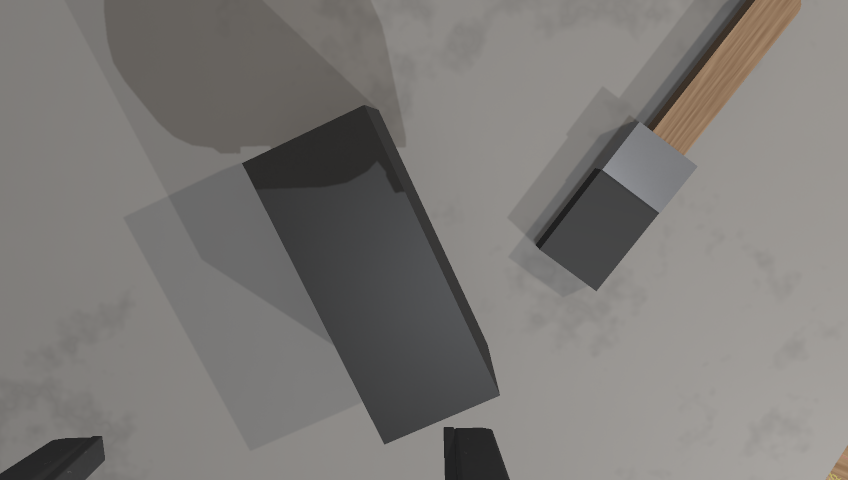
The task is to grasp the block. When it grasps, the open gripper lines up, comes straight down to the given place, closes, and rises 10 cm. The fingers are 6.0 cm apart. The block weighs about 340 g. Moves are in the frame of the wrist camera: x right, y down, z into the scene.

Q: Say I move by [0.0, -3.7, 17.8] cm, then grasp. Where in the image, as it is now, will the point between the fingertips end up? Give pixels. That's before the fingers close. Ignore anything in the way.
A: [365, 236]

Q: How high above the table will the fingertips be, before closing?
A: 1.3 cm

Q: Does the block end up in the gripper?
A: No

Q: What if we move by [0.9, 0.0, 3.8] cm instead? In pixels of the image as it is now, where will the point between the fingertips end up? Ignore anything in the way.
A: [349, 390]

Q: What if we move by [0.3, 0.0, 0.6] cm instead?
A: [297, 433]

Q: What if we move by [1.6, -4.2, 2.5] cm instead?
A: [375, 209]
